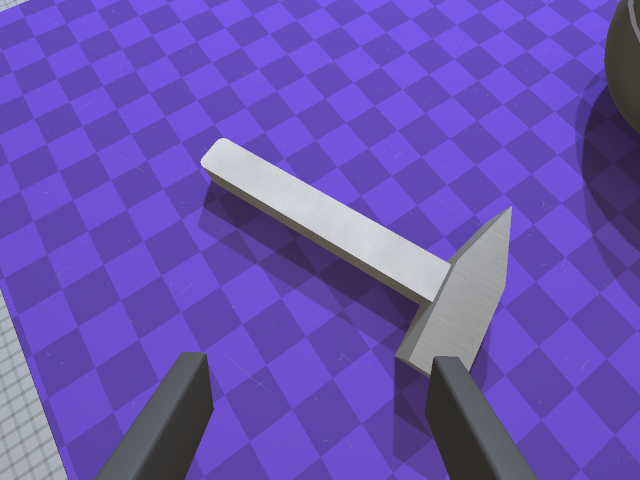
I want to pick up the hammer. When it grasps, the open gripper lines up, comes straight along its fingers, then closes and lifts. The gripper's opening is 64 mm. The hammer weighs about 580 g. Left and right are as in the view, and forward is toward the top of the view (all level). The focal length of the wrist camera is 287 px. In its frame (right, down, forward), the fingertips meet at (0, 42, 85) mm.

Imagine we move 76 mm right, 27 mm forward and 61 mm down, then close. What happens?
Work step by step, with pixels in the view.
Open fingertips: (403, 304) and (524, 306)
Their height above the table: 30 mm
Way in: clear.
The fingers overlap it by 5 mm from their tips.
They meet a corner or a slope.
That's too steep for friction to hold.
Answer: It slips out of the fingers as they lift.

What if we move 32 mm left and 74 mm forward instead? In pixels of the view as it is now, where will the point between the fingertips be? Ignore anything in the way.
(233, 163)

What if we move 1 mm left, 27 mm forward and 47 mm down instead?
(318, 303)
